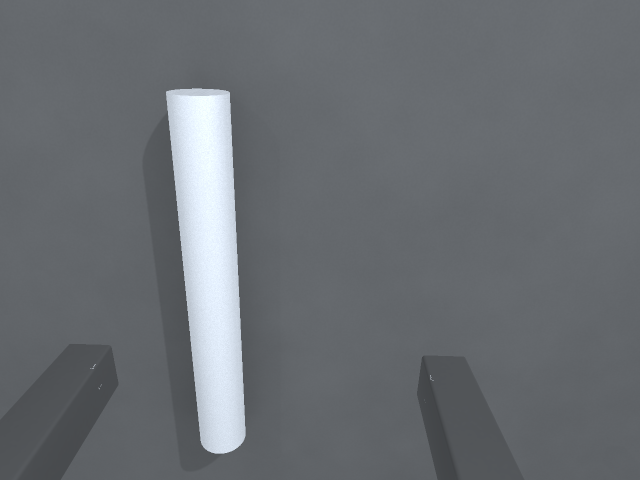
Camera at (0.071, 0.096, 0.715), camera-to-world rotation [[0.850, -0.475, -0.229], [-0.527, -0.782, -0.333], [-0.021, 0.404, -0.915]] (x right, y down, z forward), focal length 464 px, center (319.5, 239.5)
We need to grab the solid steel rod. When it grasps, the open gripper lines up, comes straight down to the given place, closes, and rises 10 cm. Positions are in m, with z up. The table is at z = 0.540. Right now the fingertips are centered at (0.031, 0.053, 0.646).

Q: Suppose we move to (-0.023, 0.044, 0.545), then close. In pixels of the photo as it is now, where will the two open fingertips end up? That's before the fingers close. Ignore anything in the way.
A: (135, 279) and (271, 283)

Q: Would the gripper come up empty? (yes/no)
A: no

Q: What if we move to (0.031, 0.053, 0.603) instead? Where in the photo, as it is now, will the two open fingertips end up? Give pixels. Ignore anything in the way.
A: (182, 263) and (391, 269)
